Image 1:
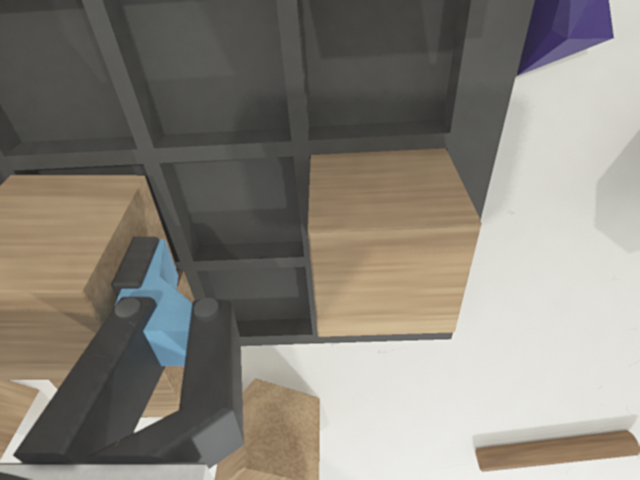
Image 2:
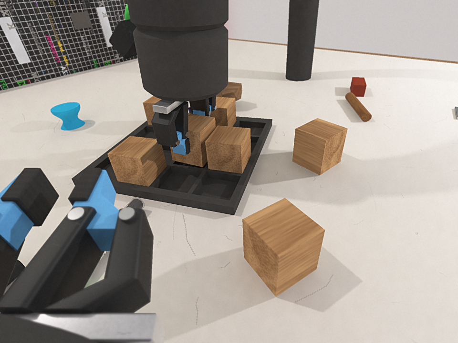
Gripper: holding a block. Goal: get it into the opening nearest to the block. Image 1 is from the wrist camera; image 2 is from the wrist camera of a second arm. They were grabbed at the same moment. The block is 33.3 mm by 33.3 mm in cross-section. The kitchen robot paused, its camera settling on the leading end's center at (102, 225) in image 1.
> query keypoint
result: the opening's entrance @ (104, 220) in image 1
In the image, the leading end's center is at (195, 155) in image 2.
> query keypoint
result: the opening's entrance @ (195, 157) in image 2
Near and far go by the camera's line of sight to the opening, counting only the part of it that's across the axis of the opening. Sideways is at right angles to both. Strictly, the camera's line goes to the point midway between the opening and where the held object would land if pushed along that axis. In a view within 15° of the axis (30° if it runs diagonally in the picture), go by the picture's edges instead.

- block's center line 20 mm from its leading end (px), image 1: (70, 279)
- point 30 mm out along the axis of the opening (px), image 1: (50, 301)
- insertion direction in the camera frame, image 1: [0.00, -0.65, 0.76]
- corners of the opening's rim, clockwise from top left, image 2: (187, 147), (216, 150), (204, 168), (172, 163)
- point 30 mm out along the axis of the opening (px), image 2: (191, 130)
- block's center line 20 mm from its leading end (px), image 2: (193, 138)
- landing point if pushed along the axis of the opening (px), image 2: (195, 156)
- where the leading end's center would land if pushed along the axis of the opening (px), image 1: (105, 220)

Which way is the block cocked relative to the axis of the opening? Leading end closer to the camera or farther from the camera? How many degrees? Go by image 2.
2° farther

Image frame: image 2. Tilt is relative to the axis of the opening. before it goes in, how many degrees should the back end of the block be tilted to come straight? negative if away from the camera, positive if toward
-2°

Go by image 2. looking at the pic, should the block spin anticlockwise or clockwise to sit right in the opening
anticlockwise

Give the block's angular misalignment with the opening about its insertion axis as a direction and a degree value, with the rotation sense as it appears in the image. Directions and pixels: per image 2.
clockwise 3 deg

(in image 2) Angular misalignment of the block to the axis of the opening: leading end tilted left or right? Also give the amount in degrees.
3° left

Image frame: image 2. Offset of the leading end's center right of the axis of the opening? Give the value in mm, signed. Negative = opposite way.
0.2
